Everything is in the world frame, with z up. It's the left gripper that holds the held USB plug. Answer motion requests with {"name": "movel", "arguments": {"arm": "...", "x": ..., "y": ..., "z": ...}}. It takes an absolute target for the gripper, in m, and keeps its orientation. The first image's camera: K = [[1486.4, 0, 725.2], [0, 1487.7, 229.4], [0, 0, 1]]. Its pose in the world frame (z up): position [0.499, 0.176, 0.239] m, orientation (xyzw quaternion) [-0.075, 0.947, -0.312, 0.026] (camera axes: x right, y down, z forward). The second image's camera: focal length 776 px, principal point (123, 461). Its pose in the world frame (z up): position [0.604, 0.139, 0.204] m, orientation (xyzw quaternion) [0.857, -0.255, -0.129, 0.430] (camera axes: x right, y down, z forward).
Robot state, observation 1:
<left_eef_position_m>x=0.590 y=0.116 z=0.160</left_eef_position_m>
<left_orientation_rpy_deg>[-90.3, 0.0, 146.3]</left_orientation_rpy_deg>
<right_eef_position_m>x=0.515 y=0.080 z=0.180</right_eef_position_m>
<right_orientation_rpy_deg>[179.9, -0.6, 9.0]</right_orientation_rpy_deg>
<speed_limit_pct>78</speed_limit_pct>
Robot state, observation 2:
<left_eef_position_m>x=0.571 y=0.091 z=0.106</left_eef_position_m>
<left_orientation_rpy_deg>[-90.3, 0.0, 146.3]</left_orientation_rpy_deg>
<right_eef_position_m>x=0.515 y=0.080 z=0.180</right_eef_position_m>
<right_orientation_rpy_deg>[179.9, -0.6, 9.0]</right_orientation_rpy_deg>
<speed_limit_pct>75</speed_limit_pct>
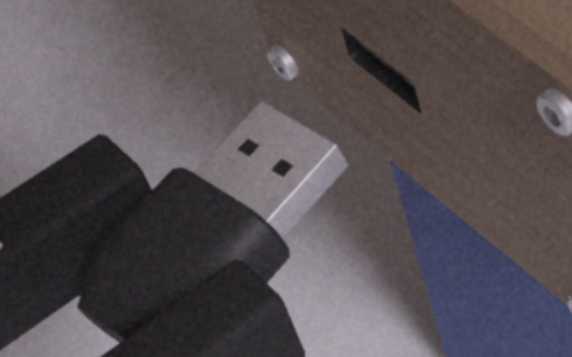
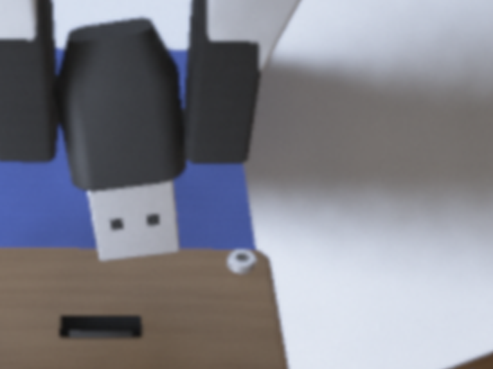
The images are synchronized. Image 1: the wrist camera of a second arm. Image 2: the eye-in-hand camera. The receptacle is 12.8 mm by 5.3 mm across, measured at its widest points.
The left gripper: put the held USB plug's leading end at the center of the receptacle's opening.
{"name": "movel", "arguments": {"arm": "left", "x": 0.562, "y": 0.087, "z": 0.114}}
